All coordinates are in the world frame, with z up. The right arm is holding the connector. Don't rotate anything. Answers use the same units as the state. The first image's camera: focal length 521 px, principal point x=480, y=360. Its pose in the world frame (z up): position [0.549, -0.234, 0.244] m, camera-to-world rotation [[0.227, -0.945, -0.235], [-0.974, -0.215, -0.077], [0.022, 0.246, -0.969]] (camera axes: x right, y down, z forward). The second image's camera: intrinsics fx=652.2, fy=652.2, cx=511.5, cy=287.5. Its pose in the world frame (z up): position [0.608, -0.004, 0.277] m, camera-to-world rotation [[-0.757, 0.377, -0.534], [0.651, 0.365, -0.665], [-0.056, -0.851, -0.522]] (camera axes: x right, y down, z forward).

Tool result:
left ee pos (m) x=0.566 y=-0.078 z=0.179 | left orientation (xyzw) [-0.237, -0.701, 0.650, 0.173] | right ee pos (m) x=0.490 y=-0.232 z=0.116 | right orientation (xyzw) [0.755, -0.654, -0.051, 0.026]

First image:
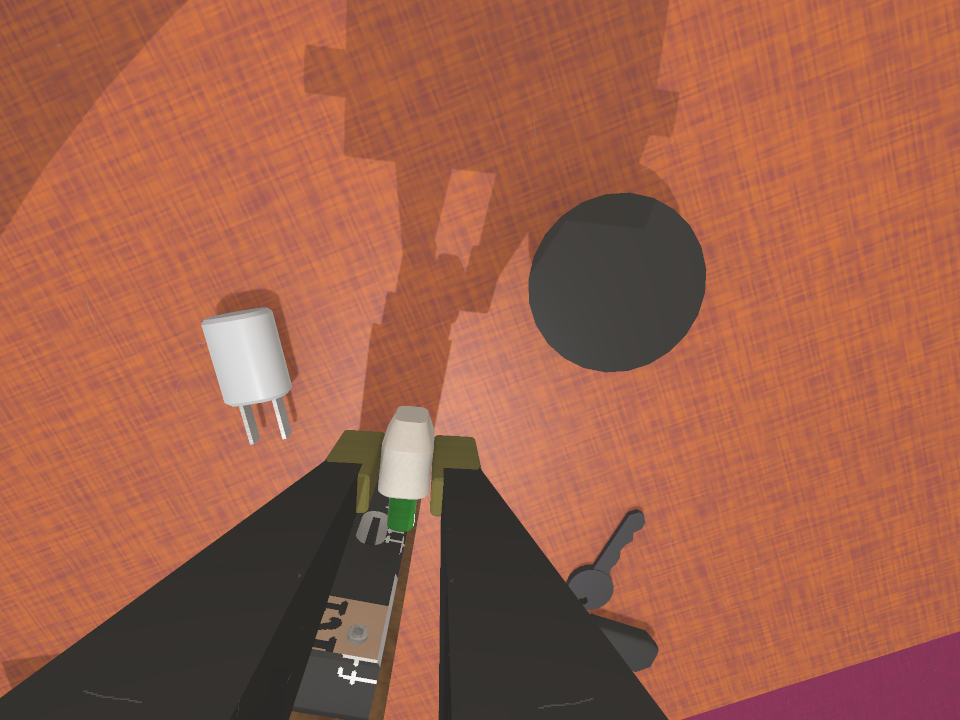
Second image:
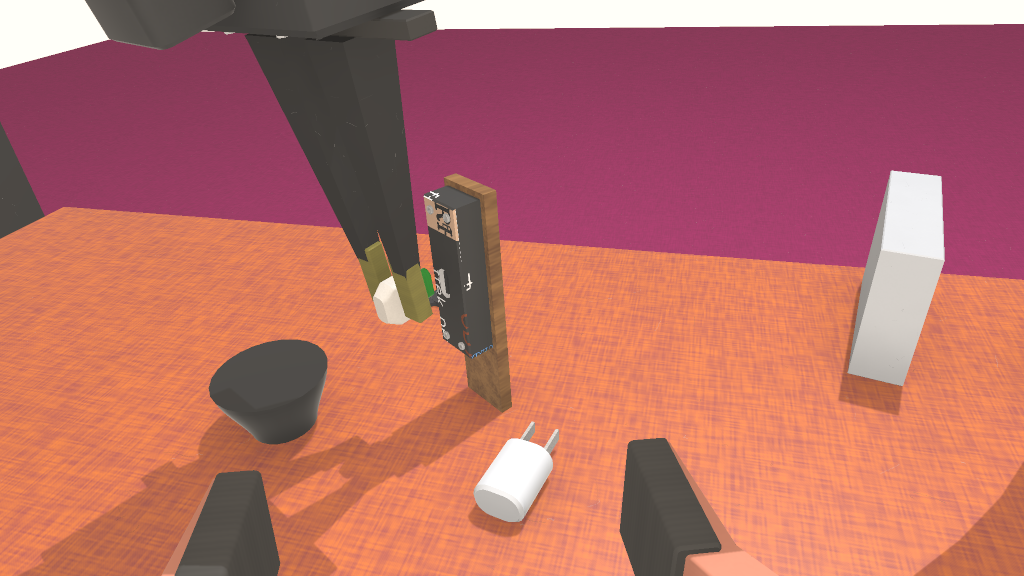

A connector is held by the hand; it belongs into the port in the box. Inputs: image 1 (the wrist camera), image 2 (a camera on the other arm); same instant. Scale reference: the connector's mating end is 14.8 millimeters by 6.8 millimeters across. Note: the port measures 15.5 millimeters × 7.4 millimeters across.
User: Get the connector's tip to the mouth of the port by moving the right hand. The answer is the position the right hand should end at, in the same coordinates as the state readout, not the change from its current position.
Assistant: x=0.485 y=-0.225 z=0.116
